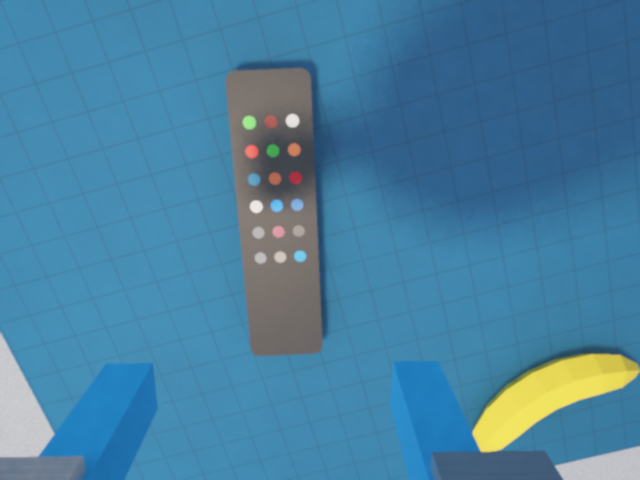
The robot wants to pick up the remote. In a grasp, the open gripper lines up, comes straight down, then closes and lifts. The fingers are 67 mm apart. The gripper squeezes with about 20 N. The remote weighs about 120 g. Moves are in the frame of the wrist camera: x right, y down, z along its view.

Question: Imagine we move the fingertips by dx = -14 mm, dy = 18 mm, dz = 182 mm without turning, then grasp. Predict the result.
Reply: It's held firmly, and lifts cleanly.

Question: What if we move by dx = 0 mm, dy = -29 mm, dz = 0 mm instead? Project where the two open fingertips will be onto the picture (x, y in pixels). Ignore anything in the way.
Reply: (156, 283) and (391, 282)

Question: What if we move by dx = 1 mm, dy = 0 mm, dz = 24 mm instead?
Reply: (184, 363) and (385, 361)
